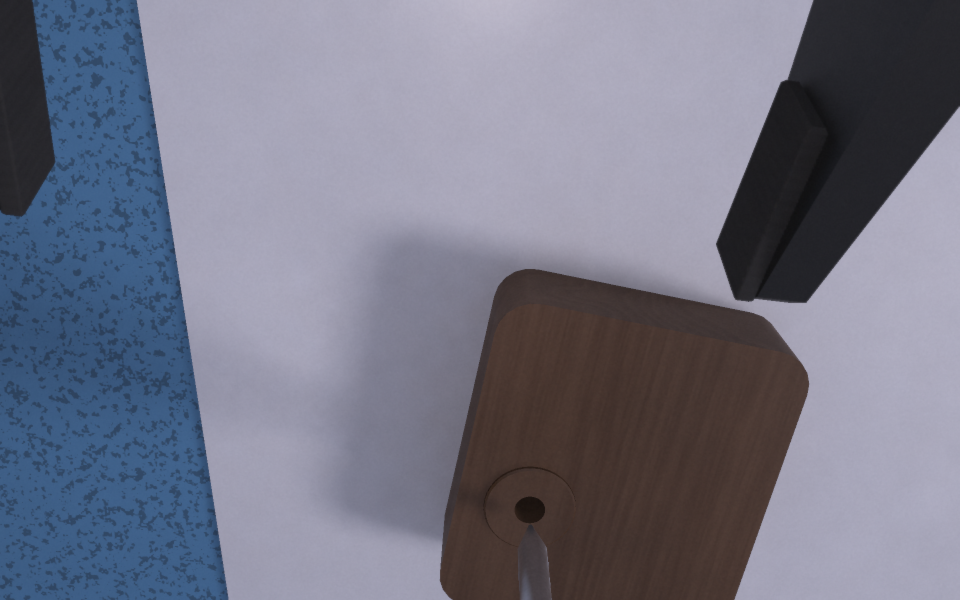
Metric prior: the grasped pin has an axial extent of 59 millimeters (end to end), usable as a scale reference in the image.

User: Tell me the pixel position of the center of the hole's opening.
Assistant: x=529, y=510
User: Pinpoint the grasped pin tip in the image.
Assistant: x=530, y=526
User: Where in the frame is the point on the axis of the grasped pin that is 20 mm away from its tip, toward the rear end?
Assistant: x=534, y=585
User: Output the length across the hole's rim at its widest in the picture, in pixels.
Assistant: 31 px
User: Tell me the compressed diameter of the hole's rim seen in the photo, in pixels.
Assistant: 26 px
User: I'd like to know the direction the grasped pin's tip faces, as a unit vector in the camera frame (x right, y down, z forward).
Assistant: [0.01, -0.34, 0.94]
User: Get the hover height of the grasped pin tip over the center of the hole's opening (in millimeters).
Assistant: 4.6 mm
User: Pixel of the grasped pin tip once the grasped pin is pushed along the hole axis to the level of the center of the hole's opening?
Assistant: x=529, y=514
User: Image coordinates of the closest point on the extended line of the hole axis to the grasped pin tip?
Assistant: x=530, y=522
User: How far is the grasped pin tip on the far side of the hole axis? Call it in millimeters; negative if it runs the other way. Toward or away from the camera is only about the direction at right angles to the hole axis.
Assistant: +1.0
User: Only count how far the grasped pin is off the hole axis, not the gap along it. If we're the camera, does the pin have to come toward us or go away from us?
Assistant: toward us
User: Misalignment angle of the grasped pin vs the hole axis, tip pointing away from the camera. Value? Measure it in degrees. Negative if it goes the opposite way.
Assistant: 0
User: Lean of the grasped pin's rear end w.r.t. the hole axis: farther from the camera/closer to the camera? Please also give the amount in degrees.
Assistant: 0°
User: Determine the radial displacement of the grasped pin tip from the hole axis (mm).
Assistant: 1.0 mm
